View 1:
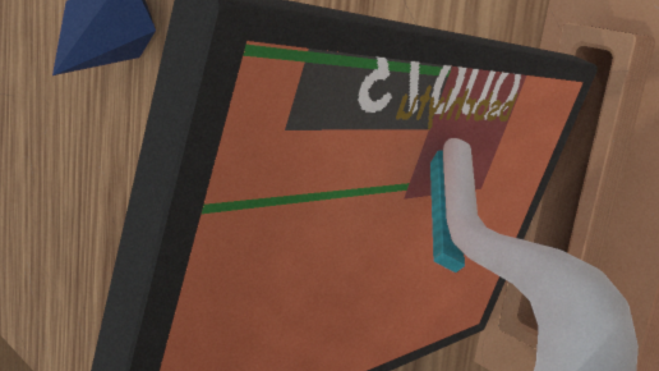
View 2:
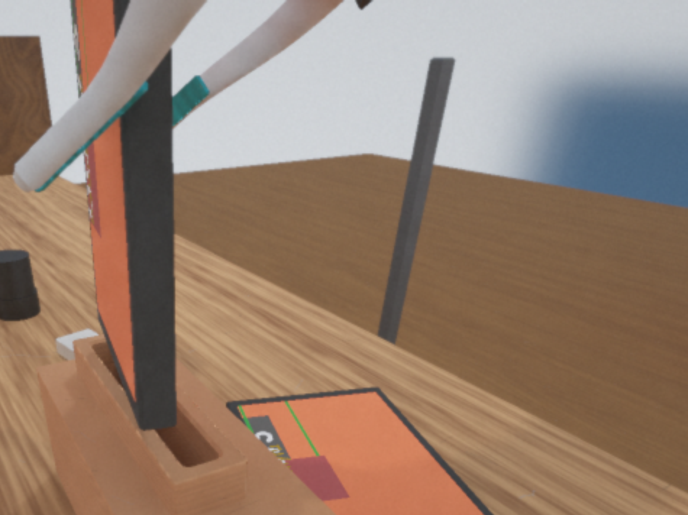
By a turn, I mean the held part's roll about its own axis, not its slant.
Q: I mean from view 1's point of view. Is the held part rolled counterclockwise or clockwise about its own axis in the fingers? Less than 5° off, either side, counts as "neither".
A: Counterclockwise
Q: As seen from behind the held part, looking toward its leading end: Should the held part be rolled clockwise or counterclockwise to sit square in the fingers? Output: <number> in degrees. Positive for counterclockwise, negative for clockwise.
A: -28
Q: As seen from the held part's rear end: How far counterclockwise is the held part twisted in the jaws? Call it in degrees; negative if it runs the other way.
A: 28
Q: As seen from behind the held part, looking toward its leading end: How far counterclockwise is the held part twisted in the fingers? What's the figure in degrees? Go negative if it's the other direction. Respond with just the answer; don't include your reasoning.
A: 28
